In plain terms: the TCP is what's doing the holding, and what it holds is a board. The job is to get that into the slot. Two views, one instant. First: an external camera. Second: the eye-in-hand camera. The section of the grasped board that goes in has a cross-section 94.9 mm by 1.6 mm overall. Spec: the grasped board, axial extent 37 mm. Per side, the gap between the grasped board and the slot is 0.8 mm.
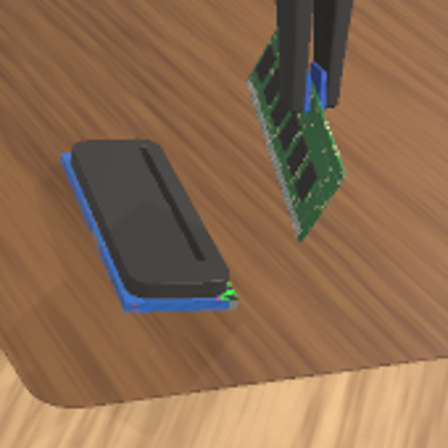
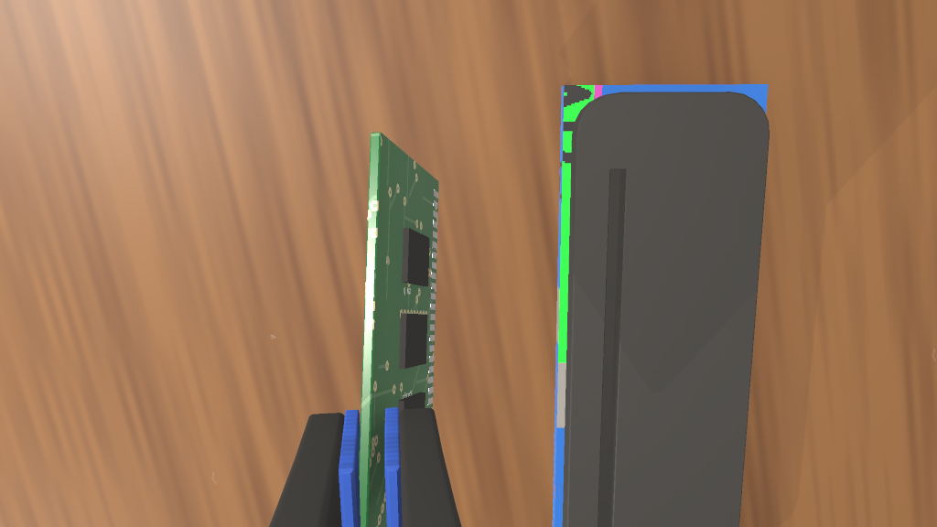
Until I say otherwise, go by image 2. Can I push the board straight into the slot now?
No. Swing the board's back end 8° to the right and 18° further from the camera, pivoting on its leading end. Move the board 38.1 mm to the right and 8.4 mm further from the camera. Then guide it straight in.
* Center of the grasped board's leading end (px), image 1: (272, 158)
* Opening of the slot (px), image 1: (169, 200)
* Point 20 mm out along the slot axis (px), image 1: (177, 157)
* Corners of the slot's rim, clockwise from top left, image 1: (138, 148), (146, 147), (205, 259), (196, 259)
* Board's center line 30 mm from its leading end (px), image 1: (306, 103)
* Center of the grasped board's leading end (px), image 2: (428, 423)
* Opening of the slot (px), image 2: (610, 390)
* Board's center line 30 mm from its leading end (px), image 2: (378, 451)
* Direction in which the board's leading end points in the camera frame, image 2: [0.19, 0.08, 0.98]
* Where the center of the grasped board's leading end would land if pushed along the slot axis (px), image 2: (433, 388)
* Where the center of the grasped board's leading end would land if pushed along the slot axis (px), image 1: (264, 198)
